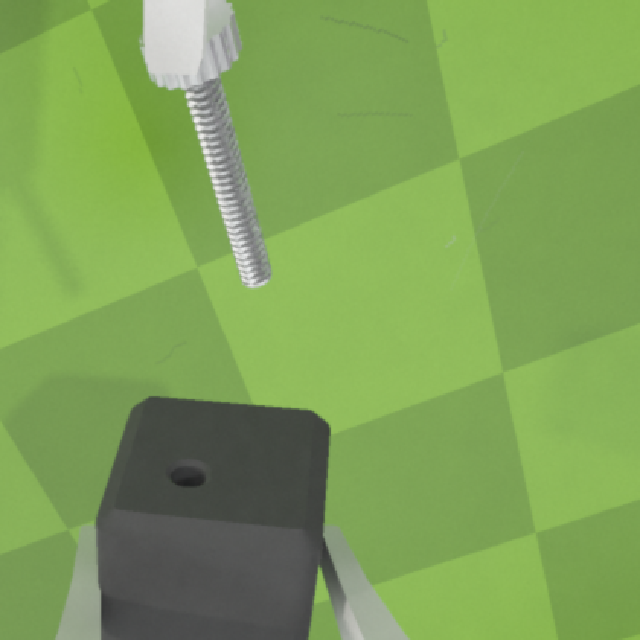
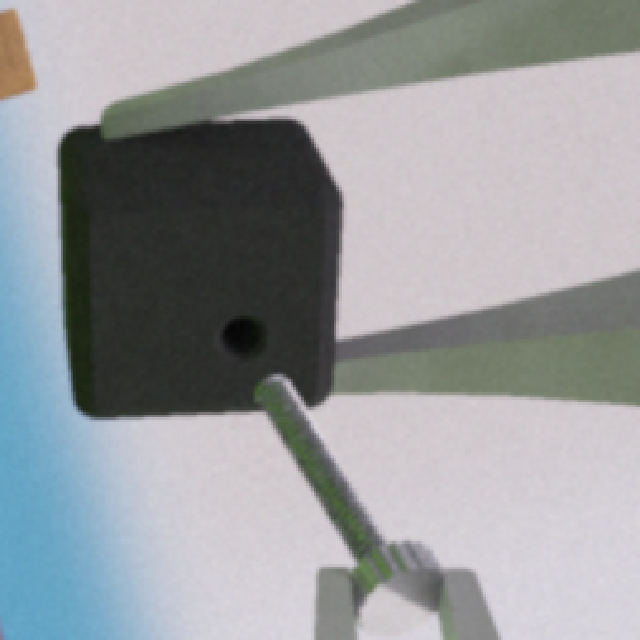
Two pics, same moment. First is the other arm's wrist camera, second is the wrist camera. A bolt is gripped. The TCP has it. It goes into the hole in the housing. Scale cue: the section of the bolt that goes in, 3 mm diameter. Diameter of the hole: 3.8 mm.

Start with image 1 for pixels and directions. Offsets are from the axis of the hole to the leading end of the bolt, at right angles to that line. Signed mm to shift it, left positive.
6 mm

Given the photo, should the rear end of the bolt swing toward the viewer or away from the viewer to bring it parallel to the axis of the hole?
away

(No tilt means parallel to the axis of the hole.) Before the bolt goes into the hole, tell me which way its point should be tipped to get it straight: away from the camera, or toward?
Toward

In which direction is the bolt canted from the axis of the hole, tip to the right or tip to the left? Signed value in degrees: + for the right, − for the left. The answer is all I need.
+16
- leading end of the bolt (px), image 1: [256, 277]
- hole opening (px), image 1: [188, 472]
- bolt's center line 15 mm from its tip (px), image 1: [217, 136]
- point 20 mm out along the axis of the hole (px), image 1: [194, 301]
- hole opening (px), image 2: [241, 338]
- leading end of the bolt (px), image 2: [271, 389]
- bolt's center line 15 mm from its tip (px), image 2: [348, 513]
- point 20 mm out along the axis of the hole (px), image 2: [273, 436]
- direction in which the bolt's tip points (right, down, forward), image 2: [-0.34, -0.70, 0.63]
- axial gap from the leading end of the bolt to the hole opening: 22 mm
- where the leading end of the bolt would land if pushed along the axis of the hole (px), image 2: [234, 282]
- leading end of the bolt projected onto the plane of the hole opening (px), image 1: [242, 473]

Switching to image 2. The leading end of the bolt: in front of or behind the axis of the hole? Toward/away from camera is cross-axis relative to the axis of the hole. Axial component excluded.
in front
